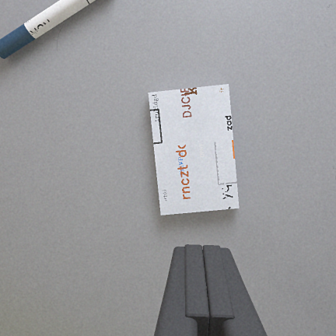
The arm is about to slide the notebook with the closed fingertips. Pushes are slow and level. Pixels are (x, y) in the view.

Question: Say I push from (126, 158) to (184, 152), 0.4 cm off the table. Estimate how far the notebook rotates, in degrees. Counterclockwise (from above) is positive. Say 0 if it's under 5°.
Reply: 0
